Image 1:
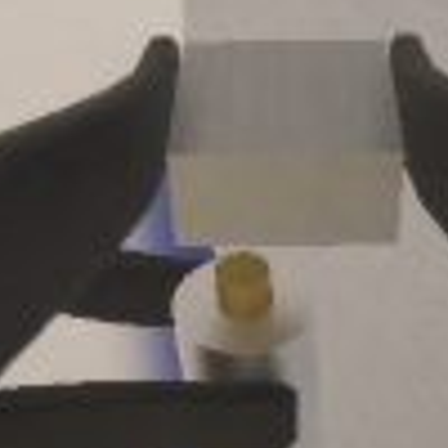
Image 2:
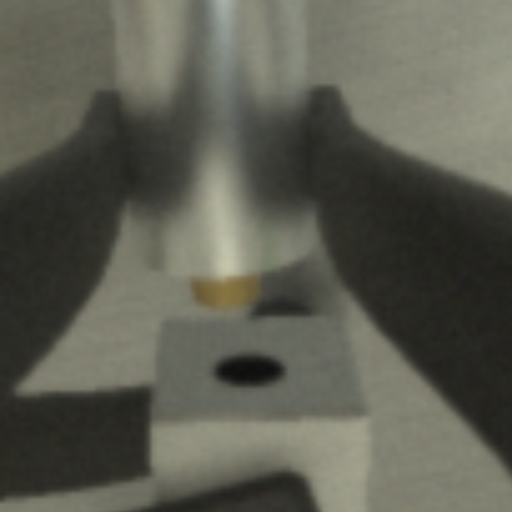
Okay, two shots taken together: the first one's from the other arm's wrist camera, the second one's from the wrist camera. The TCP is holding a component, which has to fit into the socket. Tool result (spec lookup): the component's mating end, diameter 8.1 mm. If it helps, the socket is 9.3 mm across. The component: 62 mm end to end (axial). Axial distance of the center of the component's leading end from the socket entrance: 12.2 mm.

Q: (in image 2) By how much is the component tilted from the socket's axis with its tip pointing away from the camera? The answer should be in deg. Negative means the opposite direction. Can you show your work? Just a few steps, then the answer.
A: If it were straight, the component would be seen about 66° from end-on
It's seen about 69° from end-on
Its back end leans 69 - 66 = 3° away from the camera, so its tip points towards the camera
So: -3
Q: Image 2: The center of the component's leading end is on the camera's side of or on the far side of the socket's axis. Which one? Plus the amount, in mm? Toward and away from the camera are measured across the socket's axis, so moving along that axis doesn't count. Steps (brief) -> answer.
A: Image 2: tip at (226, 296), socket at (249, 370)
Image 1: tip at (241, 268), socket at (266, 191)
Let g be the gap along the axis, d the offset away from image 2's camera, and s the offset to the right in image 2
s ≈ -2.8 mm
In image 2 it looks 9.0 mm out along the axis: 0.89 g + 0.46 d = 9.0
In image 1 it looks -3.8 mm across the axis (right is positive): 1.0 d + 0.01 s = -3.8
Solving: g = 12.1 mm, d = -3.8 mm
So: camera's side, 3.8 mm
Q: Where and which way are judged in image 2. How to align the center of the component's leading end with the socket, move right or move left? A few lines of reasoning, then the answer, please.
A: Tip at (226, 296), socket at (249, 370)
Gap along the axis ≈ 12.2 mm
Pushed straight in, it lands at (227, 384)
Its miss has a component of 22.4 px left
Scale that way ≈ 7.99 px/mm
Offset = 22.4 / 7.99 = 2.8 mm
So: right
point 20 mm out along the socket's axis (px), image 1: (269, 292)
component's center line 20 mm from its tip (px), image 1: (252, 362)
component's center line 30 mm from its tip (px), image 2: (211, 52)
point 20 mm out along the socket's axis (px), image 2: (248, 225)
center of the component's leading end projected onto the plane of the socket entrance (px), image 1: (238, 205)
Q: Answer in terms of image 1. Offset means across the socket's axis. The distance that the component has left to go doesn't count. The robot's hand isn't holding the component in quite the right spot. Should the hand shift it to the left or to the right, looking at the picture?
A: It should shift it to the right.
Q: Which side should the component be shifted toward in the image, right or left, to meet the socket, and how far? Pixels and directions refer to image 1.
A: Right, 3.9 mm
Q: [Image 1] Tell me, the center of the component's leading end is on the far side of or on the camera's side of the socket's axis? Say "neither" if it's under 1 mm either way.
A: camera's side
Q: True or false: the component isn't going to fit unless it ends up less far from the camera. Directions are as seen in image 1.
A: False
